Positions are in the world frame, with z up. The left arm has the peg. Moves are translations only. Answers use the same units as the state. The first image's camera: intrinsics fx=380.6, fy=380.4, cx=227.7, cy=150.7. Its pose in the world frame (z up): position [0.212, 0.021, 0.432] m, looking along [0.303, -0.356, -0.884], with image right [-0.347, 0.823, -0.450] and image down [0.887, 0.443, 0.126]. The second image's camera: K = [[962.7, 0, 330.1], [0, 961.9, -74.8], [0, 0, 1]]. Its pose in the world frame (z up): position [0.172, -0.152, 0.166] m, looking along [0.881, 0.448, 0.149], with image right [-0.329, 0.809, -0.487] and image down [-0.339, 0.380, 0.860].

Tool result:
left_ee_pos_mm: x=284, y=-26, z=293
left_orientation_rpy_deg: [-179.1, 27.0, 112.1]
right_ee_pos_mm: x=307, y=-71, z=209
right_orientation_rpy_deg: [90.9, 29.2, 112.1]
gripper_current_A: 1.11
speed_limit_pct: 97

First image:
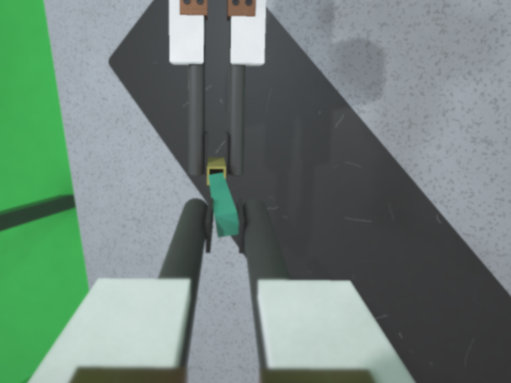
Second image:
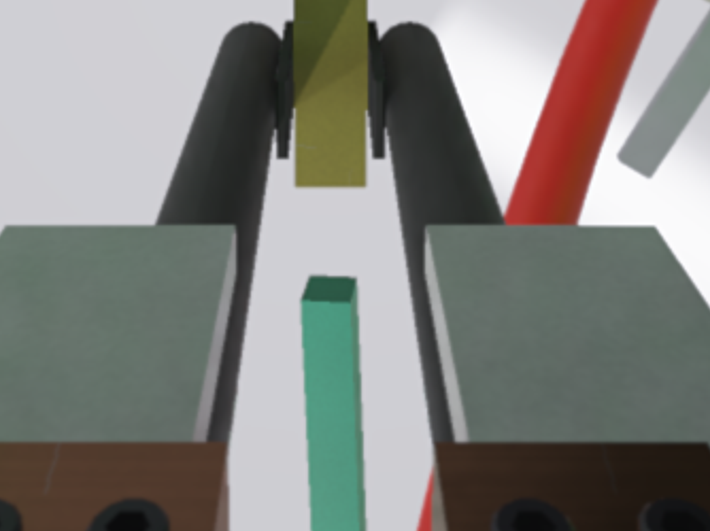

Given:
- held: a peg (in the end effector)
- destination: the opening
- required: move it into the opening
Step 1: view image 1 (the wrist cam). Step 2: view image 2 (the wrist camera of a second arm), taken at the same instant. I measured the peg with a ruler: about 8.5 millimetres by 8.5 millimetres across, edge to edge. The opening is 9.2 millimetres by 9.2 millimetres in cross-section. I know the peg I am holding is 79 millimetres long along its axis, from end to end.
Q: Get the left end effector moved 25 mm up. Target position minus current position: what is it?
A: x=0, y=0, z=25
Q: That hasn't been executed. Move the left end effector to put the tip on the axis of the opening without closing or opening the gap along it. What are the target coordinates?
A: x=285, y=-25, z=293
